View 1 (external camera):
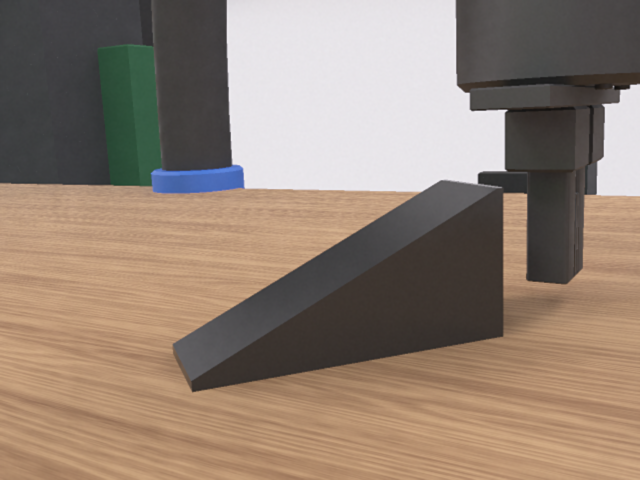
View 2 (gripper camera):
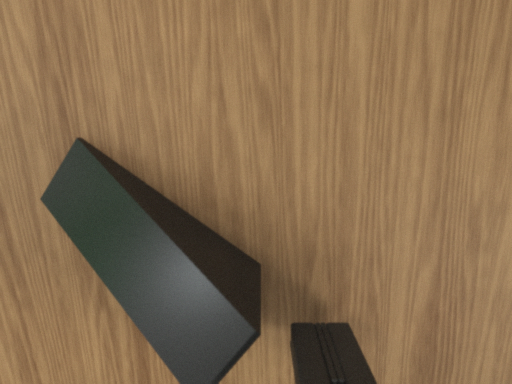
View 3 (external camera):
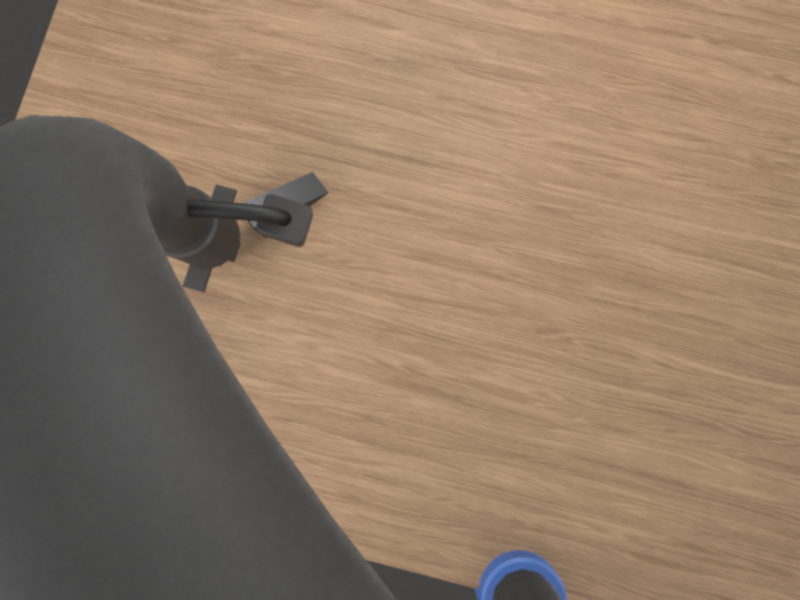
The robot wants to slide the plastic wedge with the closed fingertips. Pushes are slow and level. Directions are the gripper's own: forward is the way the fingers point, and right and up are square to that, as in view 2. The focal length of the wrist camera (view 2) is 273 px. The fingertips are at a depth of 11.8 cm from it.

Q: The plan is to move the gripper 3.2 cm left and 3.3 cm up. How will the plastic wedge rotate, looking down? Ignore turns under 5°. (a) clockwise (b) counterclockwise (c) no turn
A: b

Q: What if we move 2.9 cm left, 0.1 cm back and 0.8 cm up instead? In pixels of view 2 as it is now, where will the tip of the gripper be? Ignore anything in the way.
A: (252, 322)

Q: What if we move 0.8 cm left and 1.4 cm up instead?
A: (300, 307)

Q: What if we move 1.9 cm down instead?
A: (318, 372)
